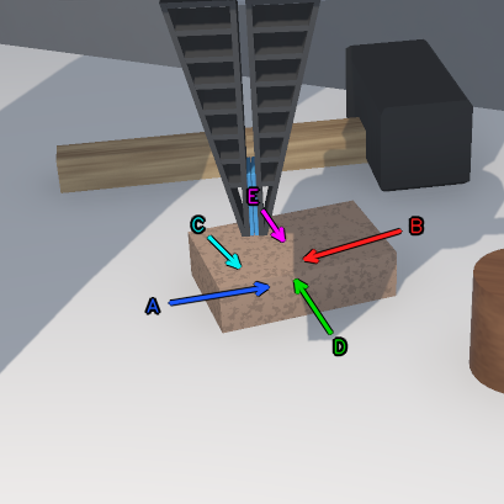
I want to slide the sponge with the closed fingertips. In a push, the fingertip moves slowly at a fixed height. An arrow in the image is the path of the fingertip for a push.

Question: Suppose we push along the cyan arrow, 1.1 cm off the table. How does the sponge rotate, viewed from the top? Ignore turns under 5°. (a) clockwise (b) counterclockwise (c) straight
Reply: b
